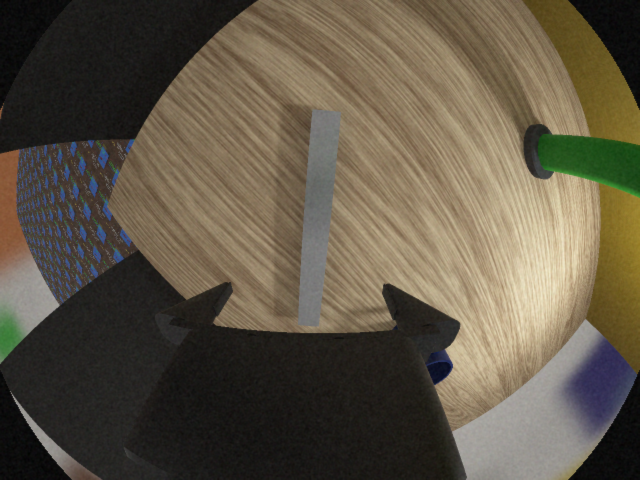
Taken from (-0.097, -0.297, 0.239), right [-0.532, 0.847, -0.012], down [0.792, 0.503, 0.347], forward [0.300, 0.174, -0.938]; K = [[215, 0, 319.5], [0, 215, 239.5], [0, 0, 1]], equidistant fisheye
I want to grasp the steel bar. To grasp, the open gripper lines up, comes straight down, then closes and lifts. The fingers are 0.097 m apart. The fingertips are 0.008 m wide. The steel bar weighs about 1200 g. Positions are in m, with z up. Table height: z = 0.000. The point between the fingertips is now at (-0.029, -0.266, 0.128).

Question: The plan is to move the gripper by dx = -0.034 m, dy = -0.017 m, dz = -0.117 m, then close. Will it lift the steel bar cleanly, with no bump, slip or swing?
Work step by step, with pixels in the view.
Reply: Open fingertips: (271, 198) and (361, 197)
Their height above the table: 0.011 m
Way in: clear.
The fingers overlap it by 0.010 m from their tips.
Width at the pads: 0.028 m
Once gripped, the pads press on it about 5° from head-on.
Weight: about 1200 g
Center of mass: (316, 231), 0.039 m horizontally from the middle of where it's gripped
That's more twist than the pads can resist.
Answer: No
